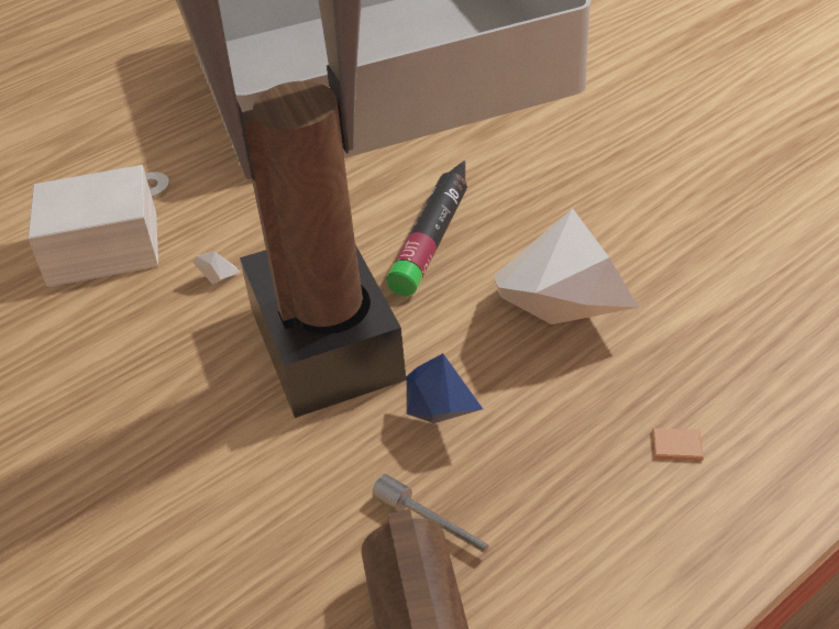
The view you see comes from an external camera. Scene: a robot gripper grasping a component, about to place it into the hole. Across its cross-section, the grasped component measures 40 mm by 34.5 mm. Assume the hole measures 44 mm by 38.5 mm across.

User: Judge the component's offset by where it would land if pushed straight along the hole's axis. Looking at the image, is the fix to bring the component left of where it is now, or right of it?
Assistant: The fix is to bring it right.

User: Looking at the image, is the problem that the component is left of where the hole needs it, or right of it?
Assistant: It's left of it.

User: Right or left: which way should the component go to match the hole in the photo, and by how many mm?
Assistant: Right, 2 mm
